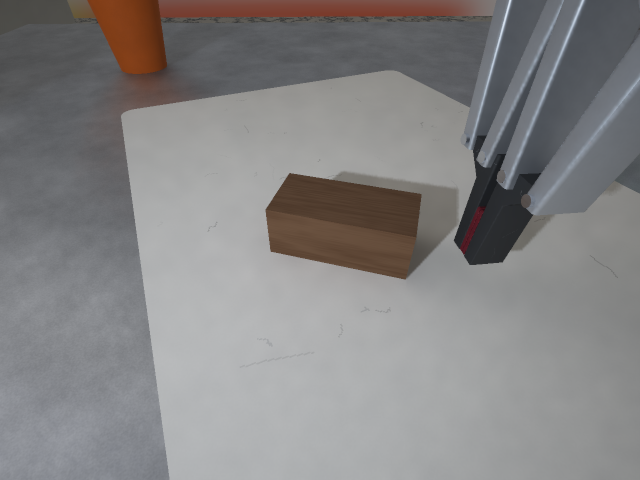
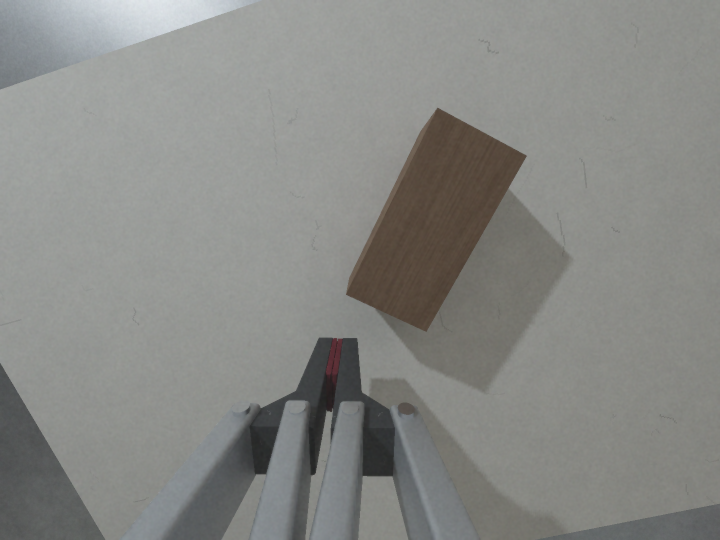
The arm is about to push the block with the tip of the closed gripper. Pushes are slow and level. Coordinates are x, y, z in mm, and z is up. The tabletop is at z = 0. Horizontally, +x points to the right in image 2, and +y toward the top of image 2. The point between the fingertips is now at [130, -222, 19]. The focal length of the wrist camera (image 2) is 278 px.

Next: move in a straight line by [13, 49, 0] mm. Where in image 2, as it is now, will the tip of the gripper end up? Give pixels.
[368, 240]

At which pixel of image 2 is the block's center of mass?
[423, 226]

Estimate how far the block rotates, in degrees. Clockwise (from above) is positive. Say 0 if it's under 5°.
21

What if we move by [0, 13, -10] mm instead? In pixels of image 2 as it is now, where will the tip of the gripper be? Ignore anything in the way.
[339, 317]

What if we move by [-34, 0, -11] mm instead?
[269, 342]
